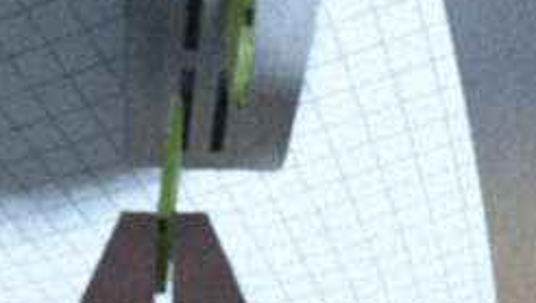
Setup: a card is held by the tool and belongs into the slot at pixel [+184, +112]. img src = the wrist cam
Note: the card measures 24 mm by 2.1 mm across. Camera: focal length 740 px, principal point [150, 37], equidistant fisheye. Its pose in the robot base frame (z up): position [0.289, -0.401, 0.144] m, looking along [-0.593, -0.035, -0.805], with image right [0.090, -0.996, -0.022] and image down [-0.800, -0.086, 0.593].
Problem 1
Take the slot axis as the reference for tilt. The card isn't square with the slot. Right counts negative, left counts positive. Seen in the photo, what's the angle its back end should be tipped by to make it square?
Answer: -5°
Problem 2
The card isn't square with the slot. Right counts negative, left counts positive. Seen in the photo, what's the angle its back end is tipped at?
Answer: 5°
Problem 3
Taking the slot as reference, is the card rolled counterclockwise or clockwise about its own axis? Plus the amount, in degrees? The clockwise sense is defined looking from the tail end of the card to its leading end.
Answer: Counterclockwise, 3°
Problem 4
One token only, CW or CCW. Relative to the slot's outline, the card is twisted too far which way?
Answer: CCW
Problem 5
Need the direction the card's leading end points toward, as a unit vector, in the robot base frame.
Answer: [0.01, -0.09, -1.00]
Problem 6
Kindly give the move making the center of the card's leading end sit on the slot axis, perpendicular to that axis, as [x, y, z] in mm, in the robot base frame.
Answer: [-3.4, -2.4, 0.0]
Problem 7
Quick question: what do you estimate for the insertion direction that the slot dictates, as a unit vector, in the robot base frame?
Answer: [0.00, 0.00, -1.00]
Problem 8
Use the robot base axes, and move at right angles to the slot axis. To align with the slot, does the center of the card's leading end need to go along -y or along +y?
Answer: -y
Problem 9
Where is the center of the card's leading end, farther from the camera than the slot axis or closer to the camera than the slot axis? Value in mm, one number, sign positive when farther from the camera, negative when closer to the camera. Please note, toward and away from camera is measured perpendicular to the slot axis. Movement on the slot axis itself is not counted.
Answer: -3.7
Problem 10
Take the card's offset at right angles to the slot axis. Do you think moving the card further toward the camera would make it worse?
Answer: Yes
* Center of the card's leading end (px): [176, 137]
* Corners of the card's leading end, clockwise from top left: [172, 94], [182, 94], [180, 176], [170, 175]
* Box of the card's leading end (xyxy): [170, 94, 182, 176]
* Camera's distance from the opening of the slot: 16.8 cm
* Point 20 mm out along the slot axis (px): [185, 176]
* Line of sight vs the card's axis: 44°
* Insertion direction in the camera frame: [0.02, -0.59, 0.80]
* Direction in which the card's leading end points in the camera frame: [0.11, -0.59, 0.80]
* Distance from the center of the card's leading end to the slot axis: 4.1 mm
